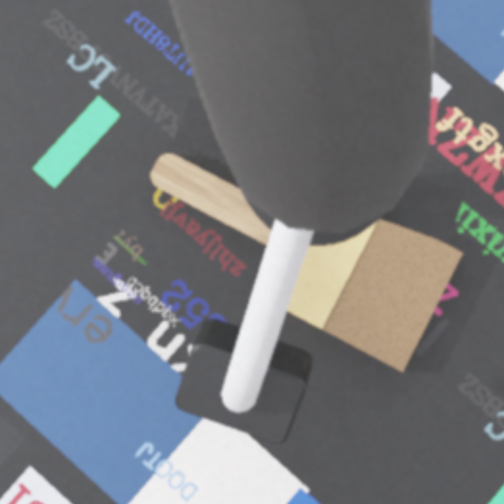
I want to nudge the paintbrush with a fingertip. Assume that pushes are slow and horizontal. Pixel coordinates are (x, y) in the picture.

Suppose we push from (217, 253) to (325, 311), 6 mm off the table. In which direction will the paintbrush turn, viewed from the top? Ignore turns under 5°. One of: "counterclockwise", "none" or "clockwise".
counterclockwise
